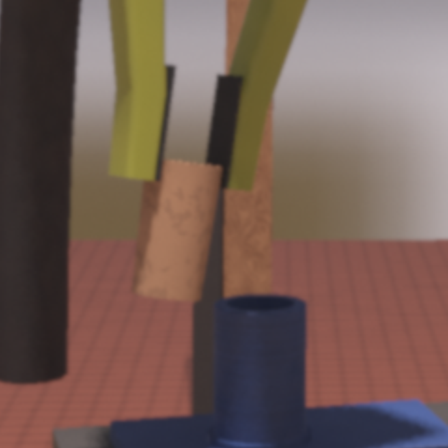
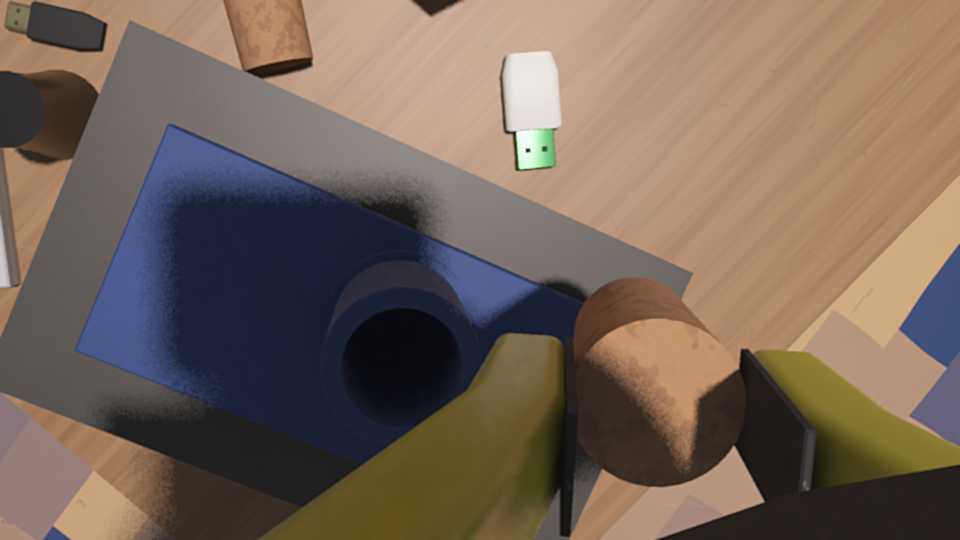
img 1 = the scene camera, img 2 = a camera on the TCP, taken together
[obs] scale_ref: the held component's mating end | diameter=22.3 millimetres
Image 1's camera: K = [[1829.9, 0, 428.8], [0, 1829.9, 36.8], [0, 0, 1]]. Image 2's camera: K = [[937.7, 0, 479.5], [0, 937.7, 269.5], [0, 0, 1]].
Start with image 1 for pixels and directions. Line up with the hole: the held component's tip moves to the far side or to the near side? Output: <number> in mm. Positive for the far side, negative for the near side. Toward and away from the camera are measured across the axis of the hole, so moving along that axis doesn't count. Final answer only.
29
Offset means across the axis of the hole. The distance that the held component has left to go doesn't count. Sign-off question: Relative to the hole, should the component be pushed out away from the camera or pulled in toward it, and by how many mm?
Out away from the camera, 29 mm
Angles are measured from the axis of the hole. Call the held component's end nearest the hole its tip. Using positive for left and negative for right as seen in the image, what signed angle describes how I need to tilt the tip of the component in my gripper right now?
-7°
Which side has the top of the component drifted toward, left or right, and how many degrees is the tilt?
Right, 7°
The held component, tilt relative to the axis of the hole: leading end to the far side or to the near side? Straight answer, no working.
Near side
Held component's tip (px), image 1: (165, 296)
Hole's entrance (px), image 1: (260, 303)
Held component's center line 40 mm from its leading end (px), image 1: (183, 166)
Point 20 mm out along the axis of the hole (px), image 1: (261, 242)
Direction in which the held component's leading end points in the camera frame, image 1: [-0.13, 0.99, -0.07]
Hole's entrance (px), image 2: (402, 367)
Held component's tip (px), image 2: (633, 335)
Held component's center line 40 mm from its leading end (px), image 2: (656, 401)
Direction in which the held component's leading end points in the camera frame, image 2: [0.08, -0.16, 0.98]
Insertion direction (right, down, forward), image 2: [-0.10, -0.13, 0.99]
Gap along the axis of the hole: 9 mm
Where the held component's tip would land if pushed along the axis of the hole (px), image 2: (621, 326)
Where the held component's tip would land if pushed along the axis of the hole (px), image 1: (165, 324)
